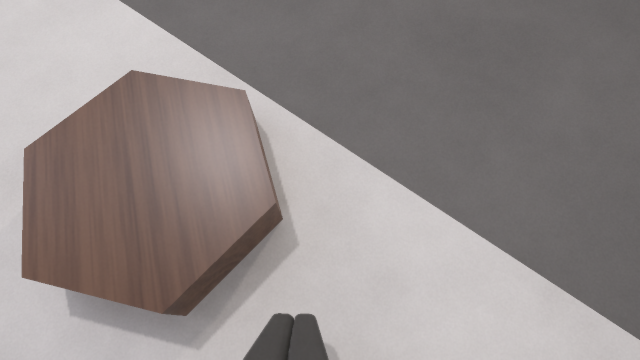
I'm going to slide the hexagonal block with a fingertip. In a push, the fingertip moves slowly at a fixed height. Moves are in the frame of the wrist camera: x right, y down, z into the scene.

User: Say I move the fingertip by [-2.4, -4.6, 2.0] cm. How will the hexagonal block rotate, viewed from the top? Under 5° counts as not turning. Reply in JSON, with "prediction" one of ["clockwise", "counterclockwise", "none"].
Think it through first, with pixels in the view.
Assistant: The push goes from [294, 328] to [228, 169].
In the view, it goes mostly up.
The center of mass is at [157, 184].
The push's line passes right of the center of mass.
Pushing up, right of the center of mass, turns it counterclockwise.
Answer: {"prediction": "counterclockwise"}
